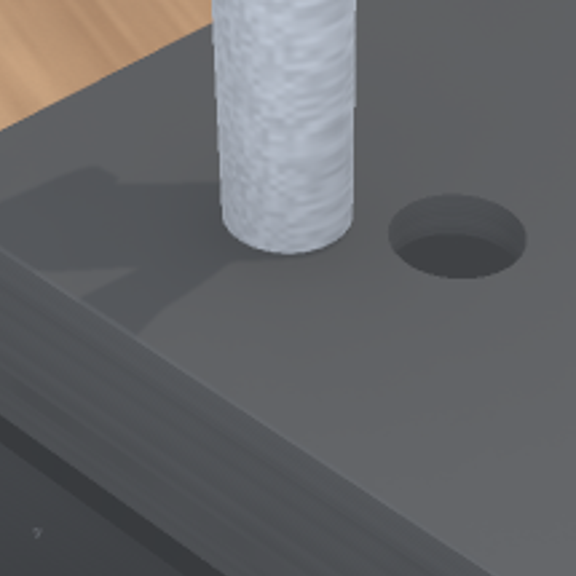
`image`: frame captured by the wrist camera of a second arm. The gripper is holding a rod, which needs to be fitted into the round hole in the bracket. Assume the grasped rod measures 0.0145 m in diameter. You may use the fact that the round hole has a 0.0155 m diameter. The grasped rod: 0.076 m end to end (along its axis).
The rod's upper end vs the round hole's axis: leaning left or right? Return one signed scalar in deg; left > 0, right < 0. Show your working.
Bottom at (287, 217)
20 mm back along its center line: (284, 56)
If it were straight, that would be at (284, 56)
The difference has a component of 0.0 px left
At about 9.73 px/mm, that's 0.0 / 9.73 = 0.0 mm
Its upper end leans asin(0.0 / 20) = 0° that way
Final answer: 0
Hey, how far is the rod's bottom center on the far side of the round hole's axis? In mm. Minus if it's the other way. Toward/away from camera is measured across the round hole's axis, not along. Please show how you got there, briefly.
Bottom at (287, 217), round hole at (457, 235)
Gap along the axis ≈ 0.1 mm
Pushed straight in, it lands at (287, 218)
Its miss has a component of 10.9 px to the far side
Scale that way ≈ 5.42 px/mm
Offset = 10.9 / 5.42 = 2.0 mm
Final answer: 2.0
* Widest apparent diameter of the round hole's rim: 139 px
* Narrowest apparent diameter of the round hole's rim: 84 px
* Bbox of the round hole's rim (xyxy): [388, 194, 526, 278]
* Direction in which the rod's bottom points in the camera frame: [-0.05, 0.66, 0.75]
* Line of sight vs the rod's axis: 54°
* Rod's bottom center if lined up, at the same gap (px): (457, 234)
